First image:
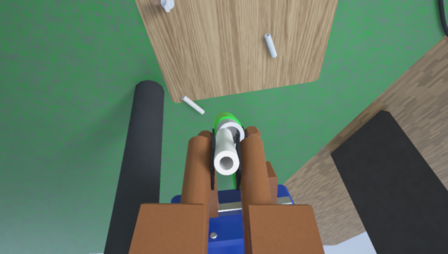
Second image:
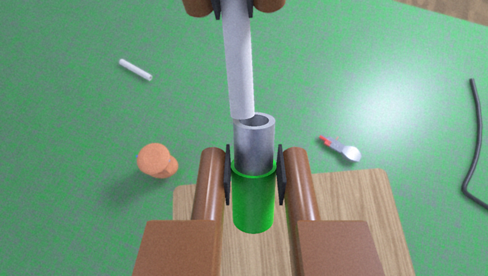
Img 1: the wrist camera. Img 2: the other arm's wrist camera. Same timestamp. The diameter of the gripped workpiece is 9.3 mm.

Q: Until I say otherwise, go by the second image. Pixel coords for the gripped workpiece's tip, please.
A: [242, 114]
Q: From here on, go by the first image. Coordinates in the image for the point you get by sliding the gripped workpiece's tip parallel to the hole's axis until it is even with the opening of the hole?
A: [223, 135]
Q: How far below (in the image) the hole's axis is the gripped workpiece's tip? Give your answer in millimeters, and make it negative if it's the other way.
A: -0.4
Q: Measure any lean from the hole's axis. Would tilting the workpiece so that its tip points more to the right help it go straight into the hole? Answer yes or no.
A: no
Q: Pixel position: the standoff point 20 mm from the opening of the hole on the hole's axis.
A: [234, 142]
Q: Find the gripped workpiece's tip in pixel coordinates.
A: [224, 135]
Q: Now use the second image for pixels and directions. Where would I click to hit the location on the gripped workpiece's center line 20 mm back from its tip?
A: [238, 62]
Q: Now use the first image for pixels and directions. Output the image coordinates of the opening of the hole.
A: [231, 135]
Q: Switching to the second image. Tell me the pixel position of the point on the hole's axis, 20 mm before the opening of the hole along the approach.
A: [254, 68]
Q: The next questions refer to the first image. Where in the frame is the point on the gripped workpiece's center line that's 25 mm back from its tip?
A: [224, 143]
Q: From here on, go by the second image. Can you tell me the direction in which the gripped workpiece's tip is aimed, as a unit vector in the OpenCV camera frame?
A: [0.06, 0.89, 0.44]
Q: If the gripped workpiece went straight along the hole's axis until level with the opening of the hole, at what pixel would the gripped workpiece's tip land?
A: [242, 119]
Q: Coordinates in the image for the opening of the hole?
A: [254, 120]
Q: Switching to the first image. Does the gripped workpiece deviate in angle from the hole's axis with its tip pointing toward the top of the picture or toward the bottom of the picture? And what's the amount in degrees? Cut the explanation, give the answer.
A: 1 degree down
